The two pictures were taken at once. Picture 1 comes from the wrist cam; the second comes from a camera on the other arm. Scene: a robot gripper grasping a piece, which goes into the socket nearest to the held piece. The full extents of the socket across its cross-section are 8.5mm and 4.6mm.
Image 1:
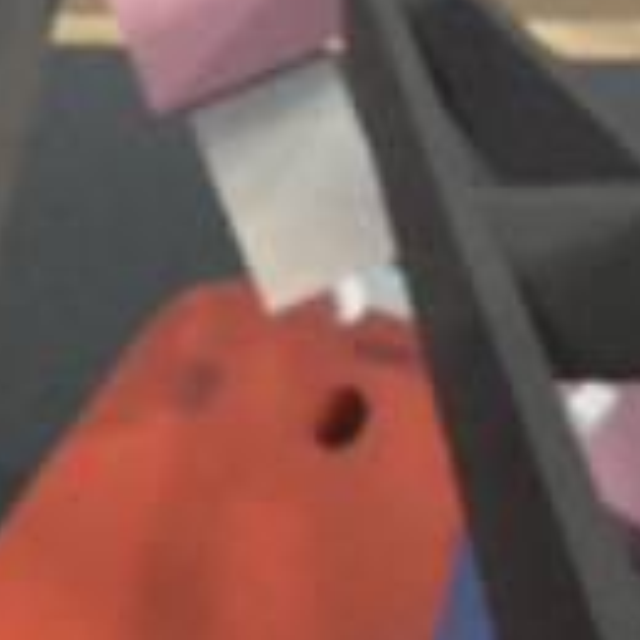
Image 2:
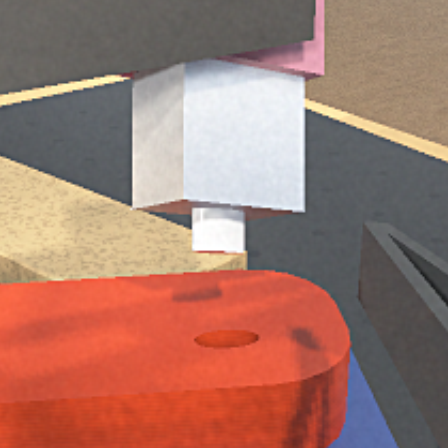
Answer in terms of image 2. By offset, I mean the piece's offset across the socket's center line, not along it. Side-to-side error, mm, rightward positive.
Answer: -1 mm

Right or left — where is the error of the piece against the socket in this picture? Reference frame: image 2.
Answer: Left

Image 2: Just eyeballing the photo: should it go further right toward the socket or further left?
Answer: It should go further right.

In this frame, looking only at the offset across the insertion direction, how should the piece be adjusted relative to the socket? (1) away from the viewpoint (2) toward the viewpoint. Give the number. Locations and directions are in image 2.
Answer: 2

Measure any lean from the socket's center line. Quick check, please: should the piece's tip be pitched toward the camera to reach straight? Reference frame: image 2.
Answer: No

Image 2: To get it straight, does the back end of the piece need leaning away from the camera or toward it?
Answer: Toward the camera

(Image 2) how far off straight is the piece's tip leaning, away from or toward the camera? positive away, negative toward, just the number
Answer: -31°
